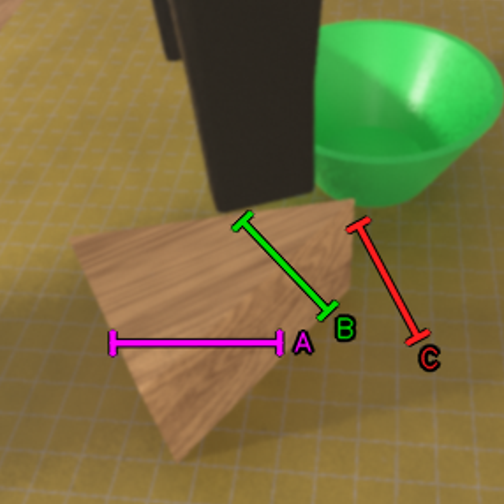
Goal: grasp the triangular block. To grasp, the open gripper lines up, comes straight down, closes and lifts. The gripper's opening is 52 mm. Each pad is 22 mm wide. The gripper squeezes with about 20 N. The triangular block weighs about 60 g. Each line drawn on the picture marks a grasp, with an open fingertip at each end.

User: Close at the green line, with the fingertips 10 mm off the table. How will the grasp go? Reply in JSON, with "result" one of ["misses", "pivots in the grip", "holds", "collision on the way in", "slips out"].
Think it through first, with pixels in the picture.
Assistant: Open fingertips: [242, 221] and [327, 310]
Way in: clear.
The fingers overlap it by 32 mm from their tips.
Width at the pads: 16 mm
Once gripped, the pads press on it about 20° from head-on.
Weight: about 60 g
Center of mass: [205, 313], 35 mm horizontally from the middle of where it's gripped
The pads can hold that.
Answer: {"result": "holds"}
